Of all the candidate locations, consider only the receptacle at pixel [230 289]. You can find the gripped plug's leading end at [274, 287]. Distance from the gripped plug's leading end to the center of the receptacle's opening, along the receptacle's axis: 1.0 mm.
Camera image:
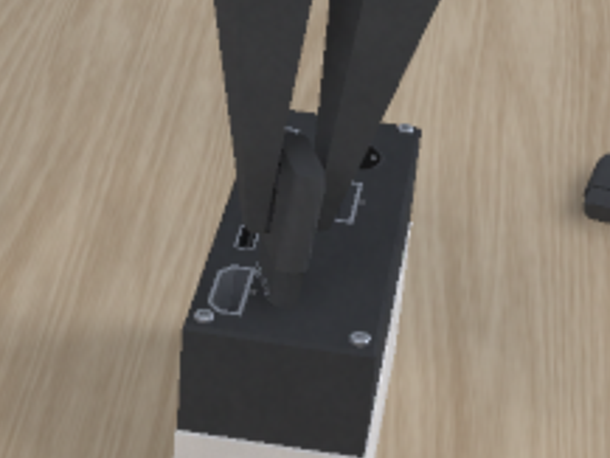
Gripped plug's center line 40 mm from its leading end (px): [297, 173]
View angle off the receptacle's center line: 56.4°
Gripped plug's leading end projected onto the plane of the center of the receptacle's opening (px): [273, 289]
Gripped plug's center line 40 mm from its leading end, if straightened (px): [283, 170]
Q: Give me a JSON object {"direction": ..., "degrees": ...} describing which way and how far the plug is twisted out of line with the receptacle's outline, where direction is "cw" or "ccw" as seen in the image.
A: {"direction": "ccw", "degrees": 24.1}
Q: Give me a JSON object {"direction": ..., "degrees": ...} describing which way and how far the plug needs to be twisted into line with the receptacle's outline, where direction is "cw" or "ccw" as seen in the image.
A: {"direction": "cw", "degrees": 24.1}
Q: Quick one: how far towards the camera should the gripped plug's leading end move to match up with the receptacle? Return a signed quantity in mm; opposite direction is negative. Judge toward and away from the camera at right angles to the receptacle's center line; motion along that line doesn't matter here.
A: +1.4
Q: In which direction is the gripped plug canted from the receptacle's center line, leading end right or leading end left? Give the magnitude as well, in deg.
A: Left, 5.8°
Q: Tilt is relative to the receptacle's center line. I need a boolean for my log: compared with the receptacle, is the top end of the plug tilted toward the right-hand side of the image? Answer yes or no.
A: yes
